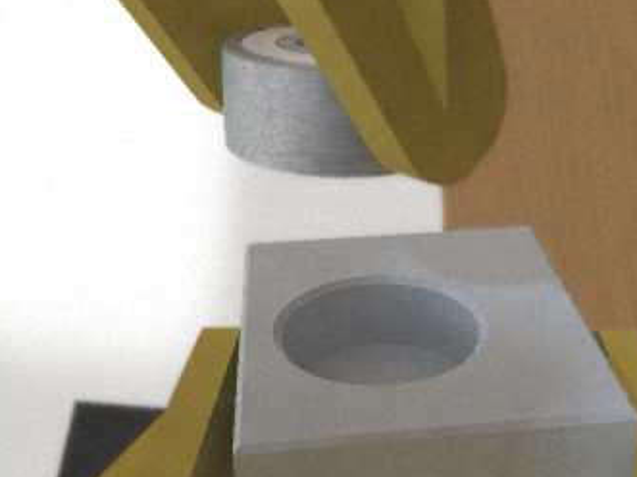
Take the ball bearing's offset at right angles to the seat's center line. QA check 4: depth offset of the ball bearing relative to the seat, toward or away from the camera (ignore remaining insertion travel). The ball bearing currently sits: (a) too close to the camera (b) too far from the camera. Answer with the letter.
a
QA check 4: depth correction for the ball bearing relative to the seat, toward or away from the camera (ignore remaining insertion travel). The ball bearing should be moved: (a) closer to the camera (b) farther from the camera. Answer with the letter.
b
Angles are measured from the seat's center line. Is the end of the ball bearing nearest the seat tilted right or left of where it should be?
left
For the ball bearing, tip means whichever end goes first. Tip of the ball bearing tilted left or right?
Left
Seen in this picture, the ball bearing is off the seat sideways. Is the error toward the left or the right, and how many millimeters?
Toward the left, 4.0 mm
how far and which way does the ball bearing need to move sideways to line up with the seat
4.0 mm right
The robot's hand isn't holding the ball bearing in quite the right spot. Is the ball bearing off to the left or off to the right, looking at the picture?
It's off to the left.
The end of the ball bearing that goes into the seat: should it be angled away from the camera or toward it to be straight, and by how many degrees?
Away from the camera, 2°
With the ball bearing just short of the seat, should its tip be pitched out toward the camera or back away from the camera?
Back away from the camera
